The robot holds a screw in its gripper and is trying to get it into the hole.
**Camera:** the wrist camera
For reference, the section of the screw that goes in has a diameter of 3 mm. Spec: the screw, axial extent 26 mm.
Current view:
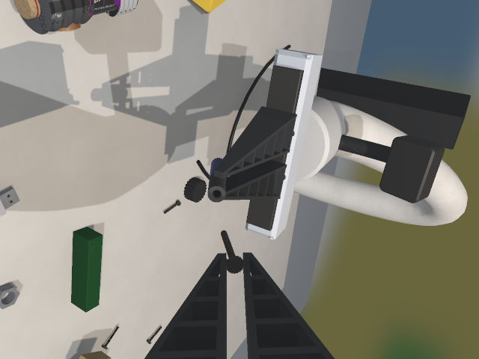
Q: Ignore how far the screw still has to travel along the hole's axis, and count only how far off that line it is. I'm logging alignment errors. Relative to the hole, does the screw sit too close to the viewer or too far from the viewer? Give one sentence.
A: It sits too far from the viewer.

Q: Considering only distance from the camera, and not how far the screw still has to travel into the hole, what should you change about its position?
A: Move it closer to the camera

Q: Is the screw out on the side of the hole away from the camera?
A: Yes

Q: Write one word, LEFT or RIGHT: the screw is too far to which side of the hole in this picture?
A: RIGHT

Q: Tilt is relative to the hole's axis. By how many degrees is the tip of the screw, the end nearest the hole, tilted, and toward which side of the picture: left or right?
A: 11° to the left

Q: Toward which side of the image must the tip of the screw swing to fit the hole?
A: Right
